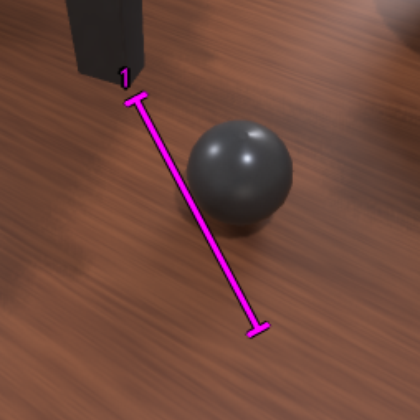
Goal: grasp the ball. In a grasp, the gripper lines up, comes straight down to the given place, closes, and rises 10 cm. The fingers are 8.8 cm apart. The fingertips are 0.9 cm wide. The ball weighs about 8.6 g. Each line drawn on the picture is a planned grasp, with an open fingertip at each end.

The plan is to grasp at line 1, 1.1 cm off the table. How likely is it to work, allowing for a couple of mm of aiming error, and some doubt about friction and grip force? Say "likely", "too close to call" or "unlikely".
unlikely
